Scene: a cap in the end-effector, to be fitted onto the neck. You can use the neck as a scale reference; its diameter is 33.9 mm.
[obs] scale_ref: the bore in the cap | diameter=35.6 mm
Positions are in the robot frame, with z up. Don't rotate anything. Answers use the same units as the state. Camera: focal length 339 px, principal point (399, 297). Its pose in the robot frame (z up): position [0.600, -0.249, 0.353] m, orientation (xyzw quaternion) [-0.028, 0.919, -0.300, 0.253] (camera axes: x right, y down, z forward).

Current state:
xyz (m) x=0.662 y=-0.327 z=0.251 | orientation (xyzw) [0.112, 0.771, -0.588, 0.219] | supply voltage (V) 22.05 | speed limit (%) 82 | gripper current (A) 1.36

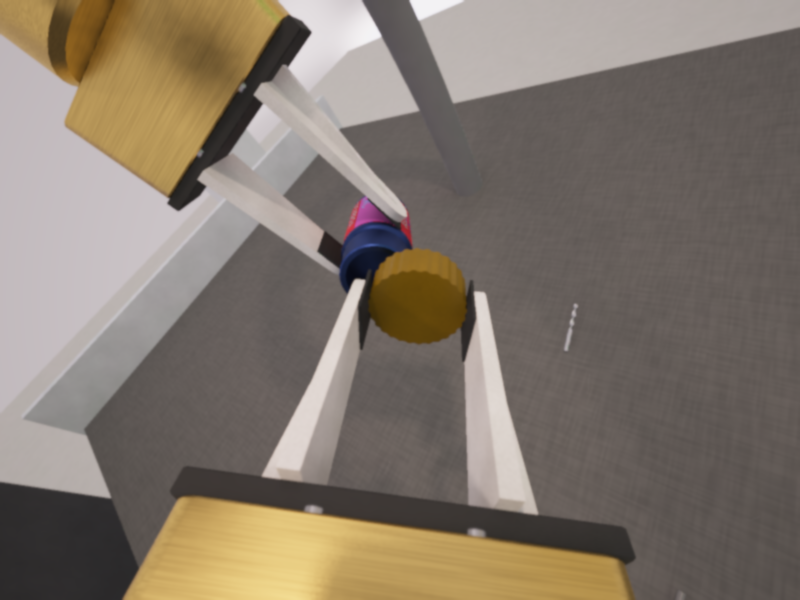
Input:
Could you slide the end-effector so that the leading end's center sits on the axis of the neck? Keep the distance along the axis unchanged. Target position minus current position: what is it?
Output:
x=0.018 y=0.005 z=0.007
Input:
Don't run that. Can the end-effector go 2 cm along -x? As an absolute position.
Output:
x=0.642 y=-0.327 z=0.251
